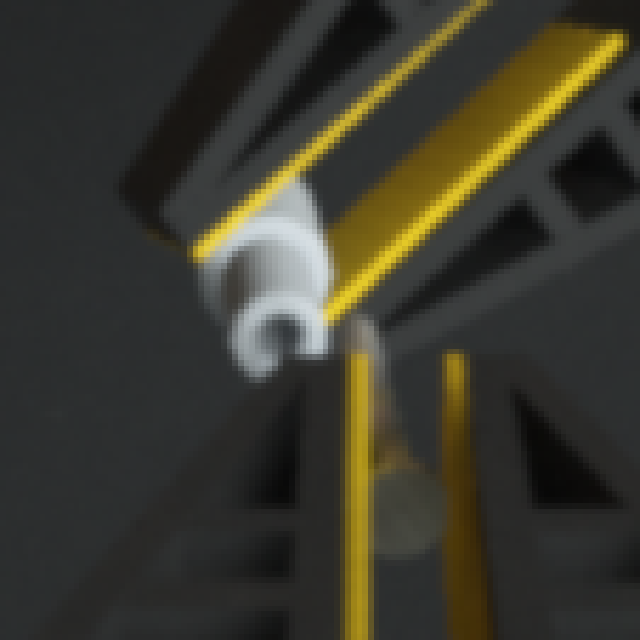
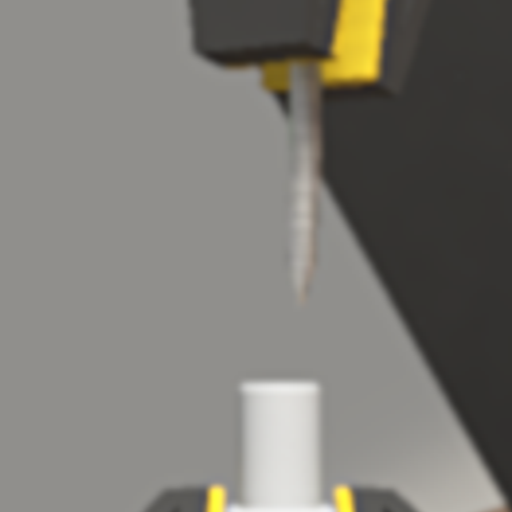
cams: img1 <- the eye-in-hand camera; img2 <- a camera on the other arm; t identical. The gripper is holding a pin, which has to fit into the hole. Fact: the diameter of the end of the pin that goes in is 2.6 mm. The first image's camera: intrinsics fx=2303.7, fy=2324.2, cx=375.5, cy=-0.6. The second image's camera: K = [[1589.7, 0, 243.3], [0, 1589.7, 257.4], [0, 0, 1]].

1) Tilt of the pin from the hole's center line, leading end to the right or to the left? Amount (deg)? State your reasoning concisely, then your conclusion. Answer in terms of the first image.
Leading end at [351, 312]
20 mm back along its center line: [383, 441]
If it were straight, that would be at [390, 448]
The difference has a component of 5.0 px to the left
At about 15.93 px/mm, that's 5.0 / 15.93 = 0.3 mm
Its rear end leans asin(0.3 / 20) = 1° that way, so its leading end points to the right
Answer: Right, 1°
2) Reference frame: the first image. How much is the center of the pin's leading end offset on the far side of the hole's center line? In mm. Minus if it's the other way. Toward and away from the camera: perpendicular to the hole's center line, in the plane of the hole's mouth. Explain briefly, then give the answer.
The first image: leading end at [351, 312], hole at [279, 341]
The second image: leading end at [299, 306], hole at [279, 384]
Let g be the gap along the axis, d the offset away from the first image's camera, and s the offset to the right in the first image
s ≈ 5.6 mm
In the first image it looks -0.8 mm out along the axis: 0.44 g + 0.9 d - 0.03 s = -0.8
In the second image it looks 6.7 mm out along the axis: 1.0 g - 0.01 d + 0.02 s = 6.7
Solving: g = 6.5 mm, d = -3.9 mm
Answer: -3.9
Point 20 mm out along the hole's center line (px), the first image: [307, 474]
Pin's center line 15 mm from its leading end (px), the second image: [304, 132]
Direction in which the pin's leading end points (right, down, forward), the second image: [-0.03, 0.99, -0.10]
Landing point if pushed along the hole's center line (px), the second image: [300, 383]
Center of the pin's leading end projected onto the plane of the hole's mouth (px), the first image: [340, 274]
